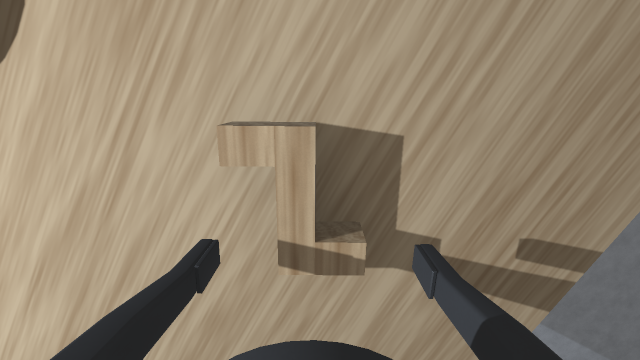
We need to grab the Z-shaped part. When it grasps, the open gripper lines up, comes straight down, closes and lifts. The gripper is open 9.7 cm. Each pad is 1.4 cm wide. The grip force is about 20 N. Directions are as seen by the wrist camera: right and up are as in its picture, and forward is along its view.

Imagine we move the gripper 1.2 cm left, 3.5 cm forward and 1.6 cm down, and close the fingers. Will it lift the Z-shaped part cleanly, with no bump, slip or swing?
No.
